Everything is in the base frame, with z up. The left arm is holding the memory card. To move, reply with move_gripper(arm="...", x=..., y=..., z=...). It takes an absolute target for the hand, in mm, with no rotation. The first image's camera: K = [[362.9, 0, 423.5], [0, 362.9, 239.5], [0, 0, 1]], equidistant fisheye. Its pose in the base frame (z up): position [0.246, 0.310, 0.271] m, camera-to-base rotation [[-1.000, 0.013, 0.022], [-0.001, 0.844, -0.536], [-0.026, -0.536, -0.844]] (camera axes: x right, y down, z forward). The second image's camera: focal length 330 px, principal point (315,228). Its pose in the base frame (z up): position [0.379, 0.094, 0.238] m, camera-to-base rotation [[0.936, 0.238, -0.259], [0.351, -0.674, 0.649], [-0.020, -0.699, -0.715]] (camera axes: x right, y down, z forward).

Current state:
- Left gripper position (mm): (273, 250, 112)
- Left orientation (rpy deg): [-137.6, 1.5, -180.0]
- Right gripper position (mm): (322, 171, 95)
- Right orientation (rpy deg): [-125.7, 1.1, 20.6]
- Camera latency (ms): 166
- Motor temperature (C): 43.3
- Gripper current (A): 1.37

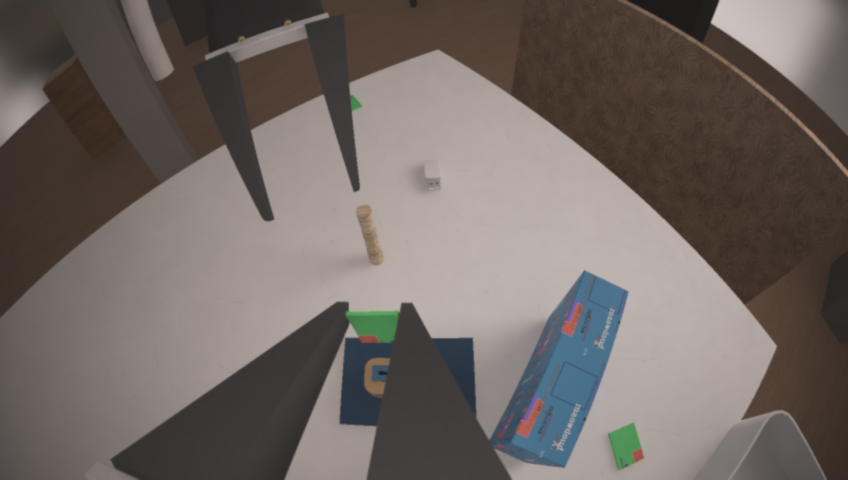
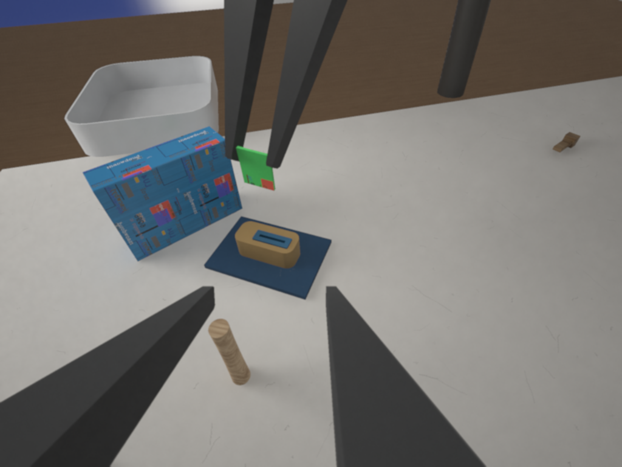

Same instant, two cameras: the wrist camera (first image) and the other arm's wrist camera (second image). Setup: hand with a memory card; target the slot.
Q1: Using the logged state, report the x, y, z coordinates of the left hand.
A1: (273, 250, 112)
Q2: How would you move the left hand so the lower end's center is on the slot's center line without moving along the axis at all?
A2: move_gripper(arm="left", x=273, y=255, z=112)
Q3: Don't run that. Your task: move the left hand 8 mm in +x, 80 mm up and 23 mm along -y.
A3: move_gripper(arm="left", x=281, y=227, z=192)
